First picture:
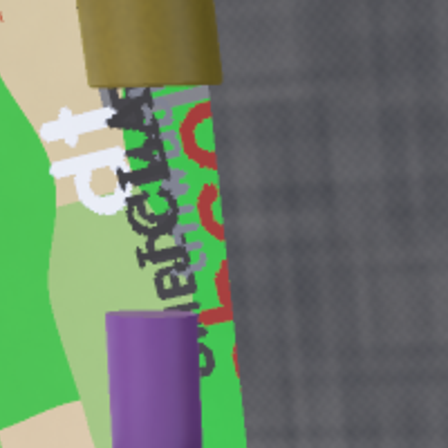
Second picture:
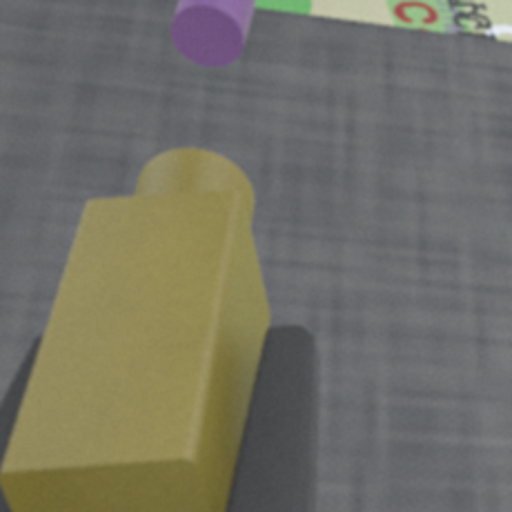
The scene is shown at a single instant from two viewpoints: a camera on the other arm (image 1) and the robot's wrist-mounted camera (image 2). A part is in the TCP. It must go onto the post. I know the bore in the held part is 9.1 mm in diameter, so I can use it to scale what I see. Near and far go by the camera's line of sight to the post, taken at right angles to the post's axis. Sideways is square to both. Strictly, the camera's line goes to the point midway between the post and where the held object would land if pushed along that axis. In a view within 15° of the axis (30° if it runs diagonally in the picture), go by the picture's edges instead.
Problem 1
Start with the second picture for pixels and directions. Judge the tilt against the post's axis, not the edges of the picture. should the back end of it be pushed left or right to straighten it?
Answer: left
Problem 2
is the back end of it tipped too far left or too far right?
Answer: right
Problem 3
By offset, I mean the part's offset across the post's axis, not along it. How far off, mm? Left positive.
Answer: -4 mm
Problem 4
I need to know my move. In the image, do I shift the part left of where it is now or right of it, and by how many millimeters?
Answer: Left of it, 4 mm
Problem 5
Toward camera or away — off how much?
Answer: 6 mm away from the camera.
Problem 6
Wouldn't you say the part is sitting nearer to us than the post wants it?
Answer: No
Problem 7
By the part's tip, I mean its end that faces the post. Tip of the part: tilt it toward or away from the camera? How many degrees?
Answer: Toward, 5°
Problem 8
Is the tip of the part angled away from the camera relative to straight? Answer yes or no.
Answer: yes
